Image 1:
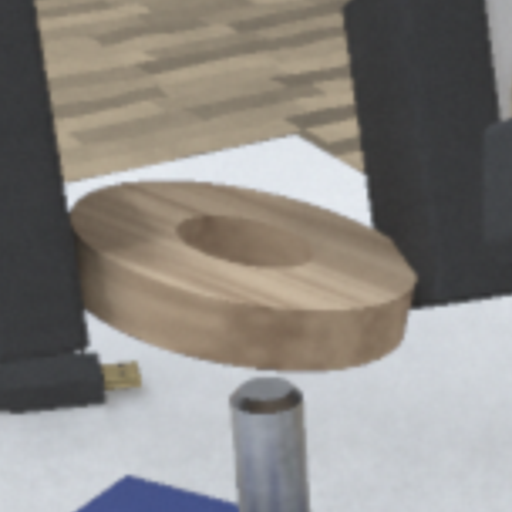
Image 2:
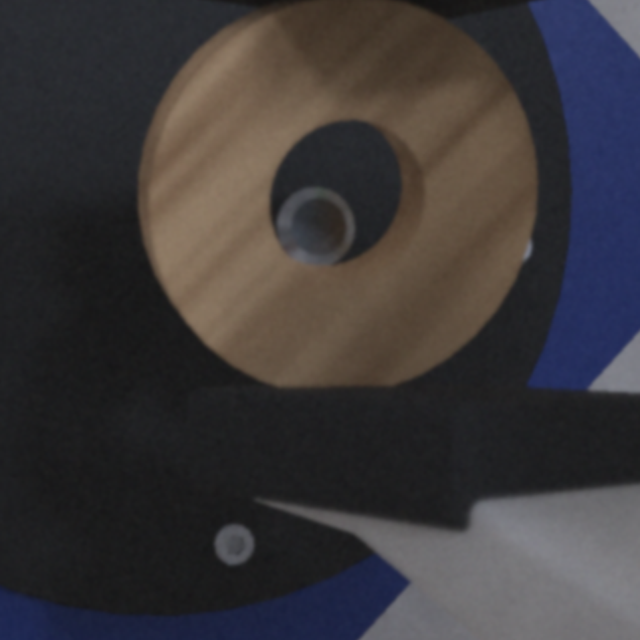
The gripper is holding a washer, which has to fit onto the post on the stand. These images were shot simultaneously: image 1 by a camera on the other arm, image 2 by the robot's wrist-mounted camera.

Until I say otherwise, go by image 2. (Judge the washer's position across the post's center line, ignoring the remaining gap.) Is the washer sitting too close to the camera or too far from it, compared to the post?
Too close
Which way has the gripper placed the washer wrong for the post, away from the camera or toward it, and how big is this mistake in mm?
Toward the camera, 1.3 mm.
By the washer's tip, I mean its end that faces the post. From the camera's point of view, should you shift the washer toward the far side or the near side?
The far side
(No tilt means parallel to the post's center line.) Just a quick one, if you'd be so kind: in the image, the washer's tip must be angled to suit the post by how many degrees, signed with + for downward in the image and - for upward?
+12.8°
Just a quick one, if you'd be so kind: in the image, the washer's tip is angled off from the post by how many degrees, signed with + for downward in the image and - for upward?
-12.8°
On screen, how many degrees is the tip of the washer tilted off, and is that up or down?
12.8°, up
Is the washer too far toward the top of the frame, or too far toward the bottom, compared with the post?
Too far toward the top
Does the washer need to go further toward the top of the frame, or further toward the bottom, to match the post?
Further toward the bottom
